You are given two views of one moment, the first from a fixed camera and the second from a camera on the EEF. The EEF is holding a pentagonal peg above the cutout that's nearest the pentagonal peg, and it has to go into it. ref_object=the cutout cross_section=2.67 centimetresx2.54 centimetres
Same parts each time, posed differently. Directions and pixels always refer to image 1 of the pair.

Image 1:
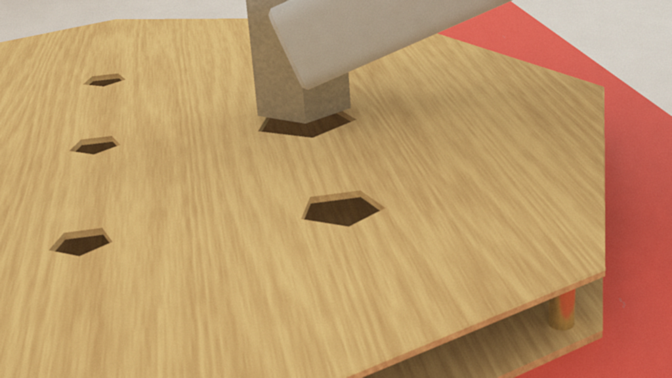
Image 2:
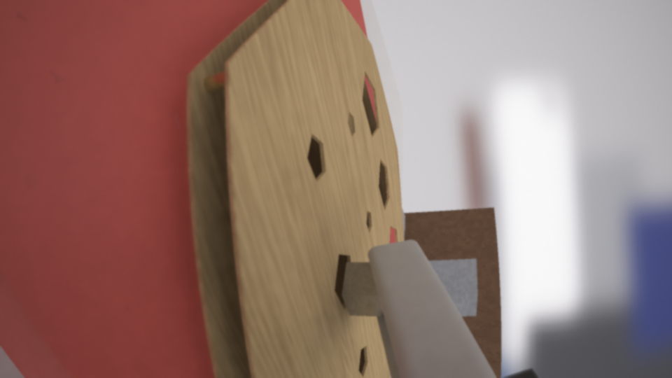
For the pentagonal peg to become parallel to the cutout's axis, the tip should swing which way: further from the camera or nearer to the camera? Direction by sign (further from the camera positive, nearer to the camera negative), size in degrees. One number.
0
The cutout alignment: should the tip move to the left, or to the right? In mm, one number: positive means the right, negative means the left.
0.1
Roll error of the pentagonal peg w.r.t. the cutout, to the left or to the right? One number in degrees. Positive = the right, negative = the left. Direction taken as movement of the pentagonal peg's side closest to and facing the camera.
-6
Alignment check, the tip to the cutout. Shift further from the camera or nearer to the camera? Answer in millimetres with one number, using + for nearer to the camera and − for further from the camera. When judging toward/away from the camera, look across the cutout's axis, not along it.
4.2
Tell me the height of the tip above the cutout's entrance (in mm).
2.3

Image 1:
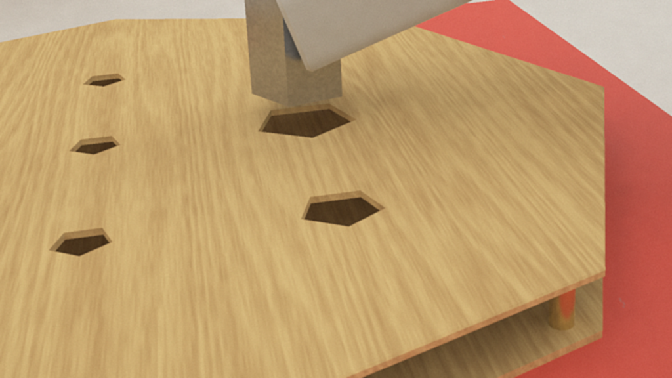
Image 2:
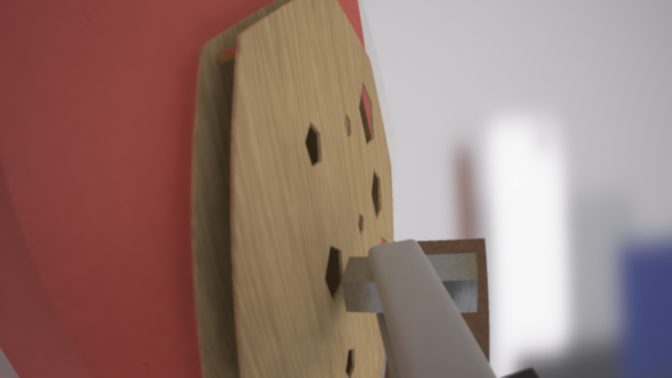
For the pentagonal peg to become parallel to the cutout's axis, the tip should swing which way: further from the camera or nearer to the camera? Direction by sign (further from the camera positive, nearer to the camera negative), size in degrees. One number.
-1
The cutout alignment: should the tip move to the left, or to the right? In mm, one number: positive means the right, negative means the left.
0.7
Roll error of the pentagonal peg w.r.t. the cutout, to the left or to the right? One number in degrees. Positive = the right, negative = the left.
-21
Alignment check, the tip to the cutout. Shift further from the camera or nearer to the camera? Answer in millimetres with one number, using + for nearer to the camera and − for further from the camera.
6.7
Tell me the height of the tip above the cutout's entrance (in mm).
6.4

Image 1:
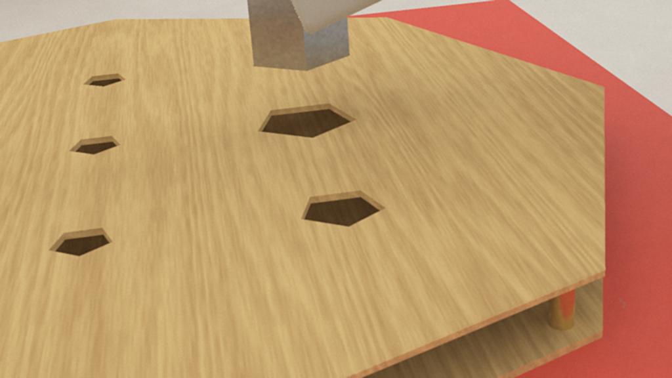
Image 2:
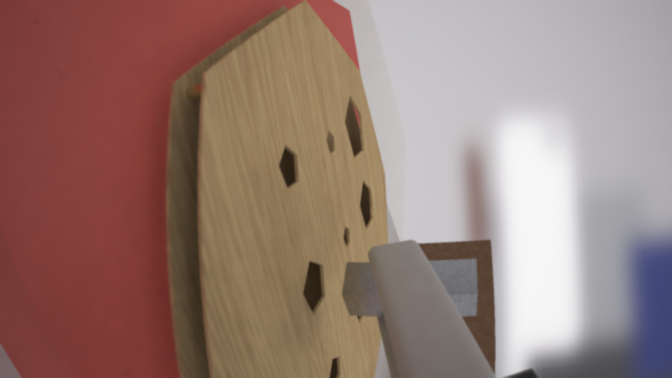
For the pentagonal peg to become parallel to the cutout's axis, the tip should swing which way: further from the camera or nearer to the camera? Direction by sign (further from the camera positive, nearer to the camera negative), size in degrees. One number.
0
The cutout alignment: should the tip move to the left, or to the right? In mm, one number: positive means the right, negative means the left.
0.0
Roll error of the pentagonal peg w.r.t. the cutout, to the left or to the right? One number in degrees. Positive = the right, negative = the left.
0
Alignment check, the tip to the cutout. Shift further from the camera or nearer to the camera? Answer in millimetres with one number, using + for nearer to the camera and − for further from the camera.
0.0
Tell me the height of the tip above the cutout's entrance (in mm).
17.8

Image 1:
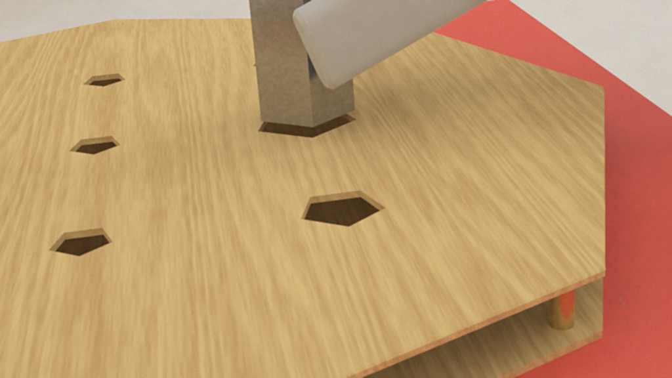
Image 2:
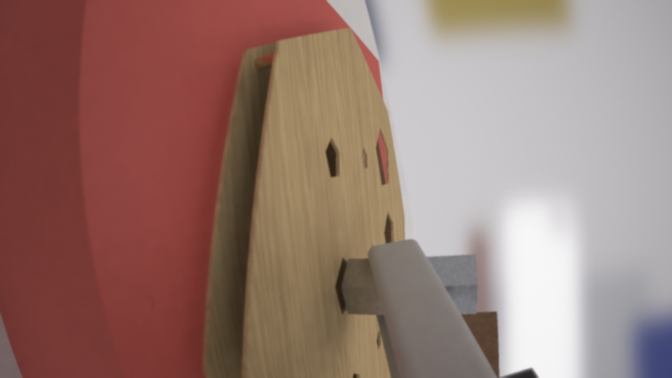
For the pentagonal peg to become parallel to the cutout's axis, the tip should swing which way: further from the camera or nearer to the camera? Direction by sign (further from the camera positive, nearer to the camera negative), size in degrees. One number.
0
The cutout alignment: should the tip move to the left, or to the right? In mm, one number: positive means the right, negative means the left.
-0.5
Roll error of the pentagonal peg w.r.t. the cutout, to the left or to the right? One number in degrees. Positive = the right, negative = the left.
0
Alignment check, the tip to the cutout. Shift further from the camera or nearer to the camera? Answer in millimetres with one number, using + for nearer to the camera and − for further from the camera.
0.0
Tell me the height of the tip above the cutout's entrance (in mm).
2.7

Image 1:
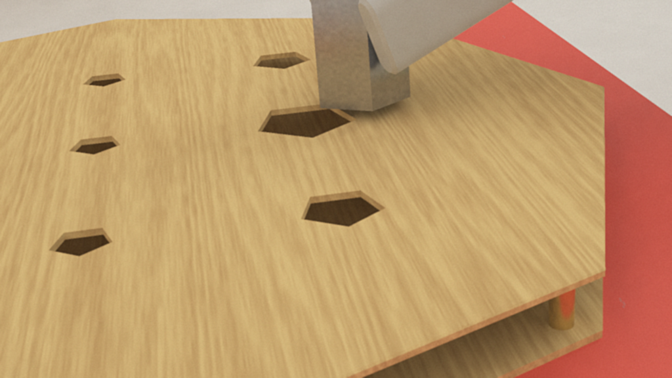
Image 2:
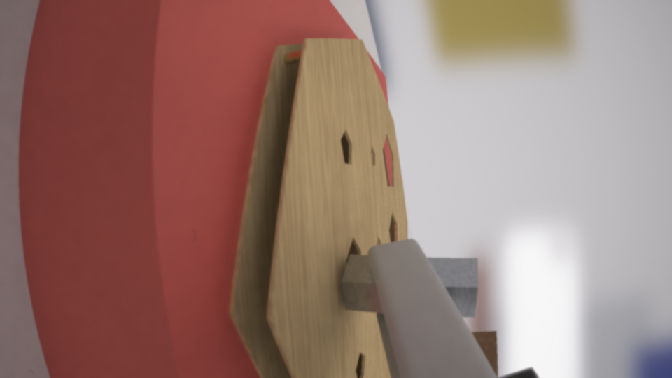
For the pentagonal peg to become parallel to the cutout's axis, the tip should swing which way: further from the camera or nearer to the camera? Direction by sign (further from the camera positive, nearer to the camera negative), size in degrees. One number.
3
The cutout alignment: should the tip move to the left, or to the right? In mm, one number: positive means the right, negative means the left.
-16.0
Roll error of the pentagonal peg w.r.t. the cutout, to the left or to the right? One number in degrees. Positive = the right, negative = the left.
1
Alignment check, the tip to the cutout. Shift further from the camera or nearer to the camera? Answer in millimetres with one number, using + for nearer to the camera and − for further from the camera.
7.2
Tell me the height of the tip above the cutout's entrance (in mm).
2.5

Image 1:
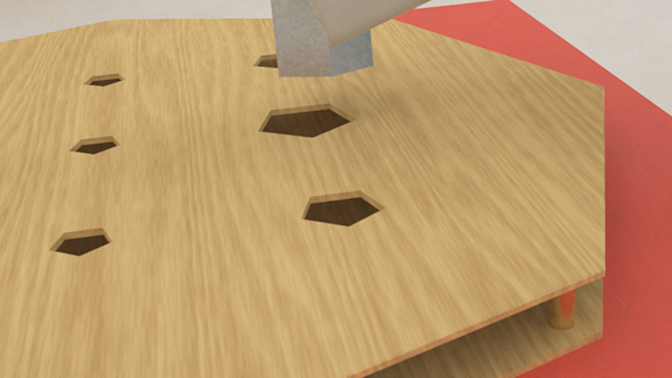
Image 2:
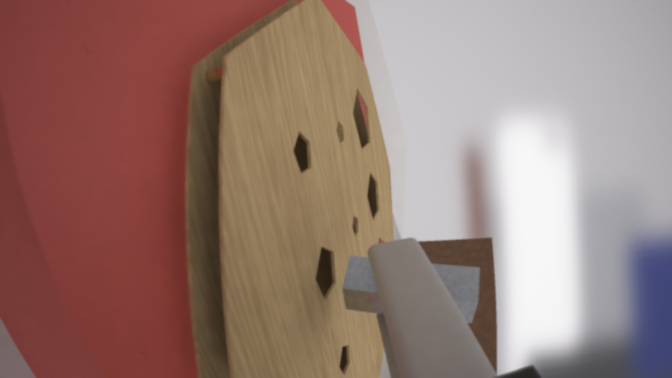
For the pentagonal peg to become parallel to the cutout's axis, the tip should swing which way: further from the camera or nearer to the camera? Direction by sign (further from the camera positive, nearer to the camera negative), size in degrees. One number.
8
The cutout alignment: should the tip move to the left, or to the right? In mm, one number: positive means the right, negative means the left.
-6.2
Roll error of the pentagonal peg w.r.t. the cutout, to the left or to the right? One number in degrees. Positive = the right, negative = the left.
0
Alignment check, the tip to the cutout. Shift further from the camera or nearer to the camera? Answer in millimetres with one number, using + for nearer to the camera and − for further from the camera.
1.3
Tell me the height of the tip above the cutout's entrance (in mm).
13.4
